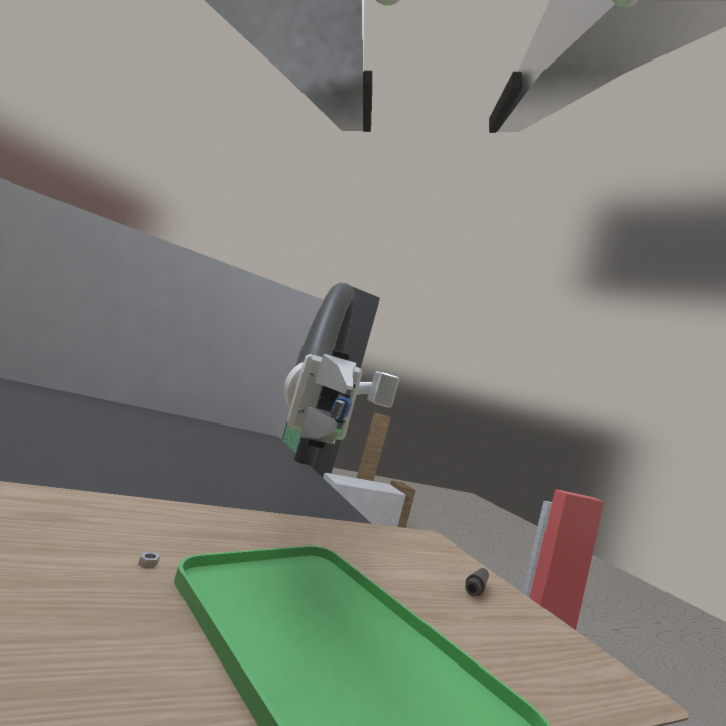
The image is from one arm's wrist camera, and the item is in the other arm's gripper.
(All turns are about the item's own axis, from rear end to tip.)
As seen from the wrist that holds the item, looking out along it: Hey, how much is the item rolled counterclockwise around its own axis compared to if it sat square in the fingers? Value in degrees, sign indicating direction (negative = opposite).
+7
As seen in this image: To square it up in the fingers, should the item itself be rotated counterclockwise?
Yes
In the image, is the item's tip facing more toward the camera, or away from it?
Toward
